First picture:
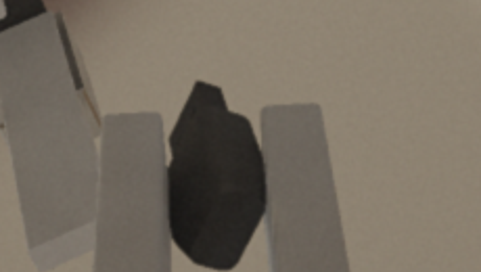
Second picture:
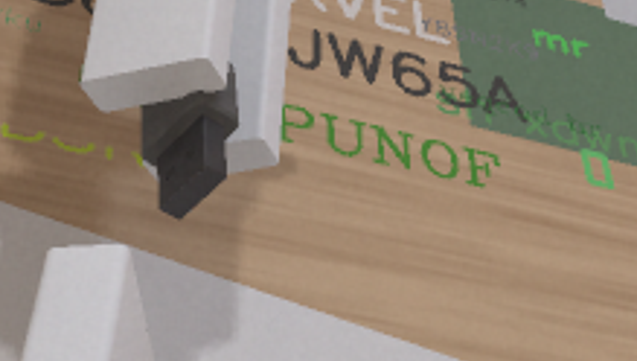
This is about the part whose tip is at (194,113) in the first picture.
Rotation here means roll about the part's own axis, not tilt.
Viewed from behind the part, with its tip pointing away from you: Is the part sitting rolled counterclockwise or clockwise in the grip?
Clockwise

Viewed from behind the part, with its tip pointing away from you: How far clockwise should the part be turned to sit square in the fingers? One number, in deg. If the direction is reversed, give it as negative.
-27

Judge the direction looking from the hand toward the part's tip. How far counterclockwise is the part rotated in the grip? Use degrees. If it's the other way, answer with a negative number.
-27

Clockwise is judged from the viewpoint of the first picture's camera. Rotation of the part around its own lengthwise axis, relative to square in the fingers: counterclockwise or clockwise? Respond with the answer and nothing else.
Clockwise
